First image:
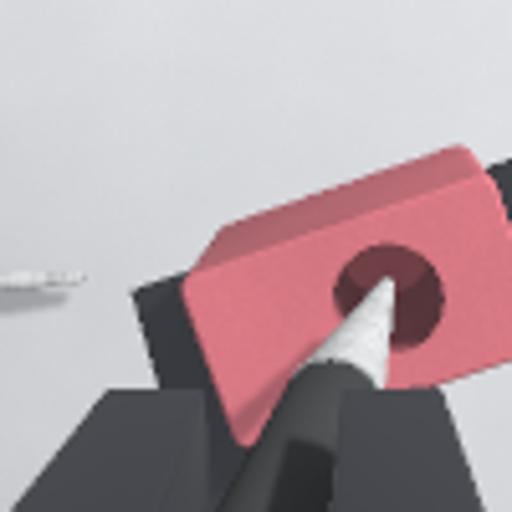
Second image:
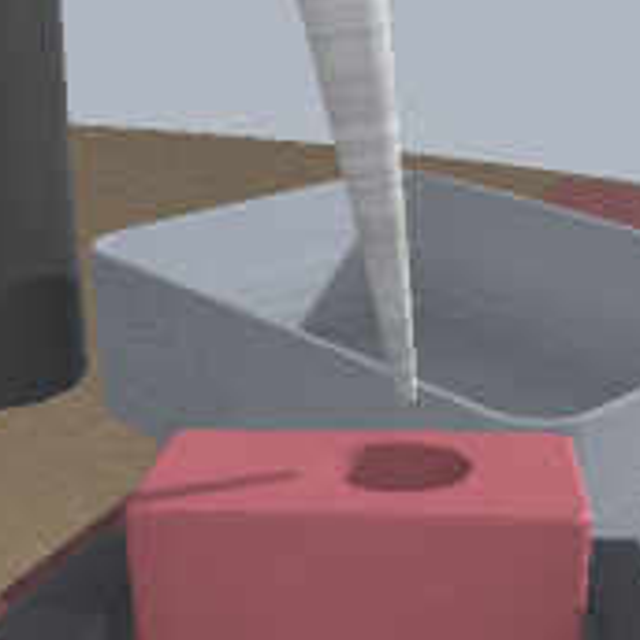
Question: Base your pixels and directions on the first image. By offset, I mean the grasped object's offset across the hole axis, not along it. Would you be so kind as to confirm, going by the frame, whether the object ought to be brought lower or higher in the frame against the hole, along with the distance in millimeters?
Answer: Lower, 2.6 mm
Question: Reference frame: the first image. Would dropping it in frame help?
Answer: Yes
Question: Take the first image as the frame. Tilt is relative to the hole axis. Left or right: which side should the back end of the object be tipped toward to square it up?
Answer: Right
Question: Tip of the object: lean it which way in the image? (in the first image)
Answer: Left
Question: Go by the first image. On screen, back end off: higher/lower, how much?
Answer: Lower, 5°
